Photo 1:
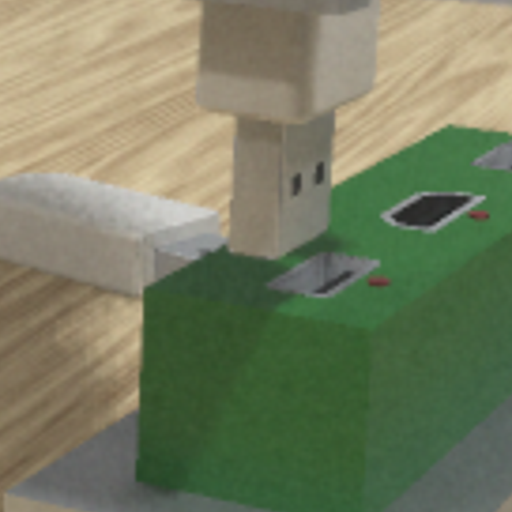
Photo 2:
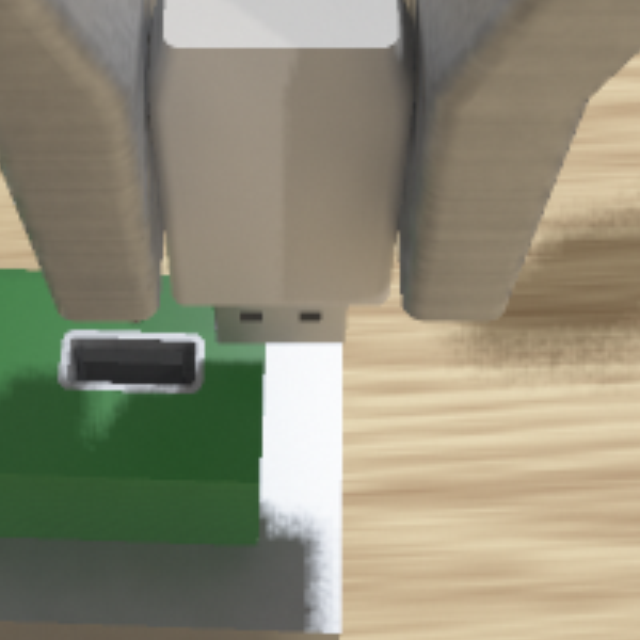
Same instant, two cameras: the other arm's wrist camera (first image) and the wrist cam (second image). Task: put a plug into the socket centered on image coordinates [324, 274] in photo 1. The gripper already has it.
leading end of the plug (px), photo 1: [278, 242]
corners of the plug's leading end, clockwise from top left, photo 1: [226, 253], [280, 223], [329, 231], [276, 261]
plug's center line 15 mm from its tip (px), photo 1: [289, 65]
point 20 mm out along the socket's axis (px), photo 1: [335, 55]
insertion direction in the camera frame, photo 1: [-0.05, 0.99, 0.10]
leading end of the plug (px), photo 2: [280, 323]
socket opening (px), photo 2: [132, 361]
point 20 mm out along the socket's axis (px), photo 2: [118, 259]
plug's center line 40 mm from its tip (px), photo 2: [280, 67]
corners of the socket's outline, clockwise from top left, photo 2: [71, 336], [197, 341], [194, 386], [66, 381]
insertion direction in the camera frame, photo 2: [-0.02, 0.56, 0.83]
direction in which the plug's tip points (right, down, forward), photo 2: [0.00, 0.56, 0.83]
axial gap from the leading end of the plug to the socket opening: 6 mm
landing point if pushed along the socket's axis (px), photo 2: [279, 353]
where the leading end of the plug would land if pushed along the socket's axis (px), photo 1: [275, 317]

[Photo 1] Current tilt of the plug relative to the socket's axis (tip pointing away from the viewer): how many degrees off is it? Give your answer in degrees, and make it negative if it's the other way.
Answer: -1.1

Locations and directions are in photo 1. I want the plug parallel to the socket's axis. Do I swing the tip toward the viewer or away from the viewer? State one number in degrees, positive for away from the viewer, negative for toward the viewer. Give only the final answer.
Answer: 1.1

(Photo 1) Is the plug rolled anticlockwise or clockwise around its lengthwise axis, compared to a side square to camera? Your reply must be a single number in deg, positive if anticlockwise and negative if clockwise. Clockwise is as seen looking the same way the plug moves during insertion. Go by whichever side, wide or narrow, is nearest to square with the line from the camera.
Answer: -21.2

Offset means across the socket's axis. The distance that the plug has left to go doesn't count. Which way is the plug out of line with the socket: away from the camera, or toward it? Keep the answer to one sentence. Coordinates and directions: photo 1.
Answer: It is out of line toward the camera.

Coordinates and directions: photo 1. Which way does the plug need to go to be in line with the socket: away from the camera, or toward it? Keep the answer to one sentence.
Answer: It needs to go away from the camera.

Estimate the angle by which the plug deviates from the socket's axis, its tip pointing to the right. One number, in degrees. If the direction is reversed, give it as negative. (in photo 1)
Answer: -0.7
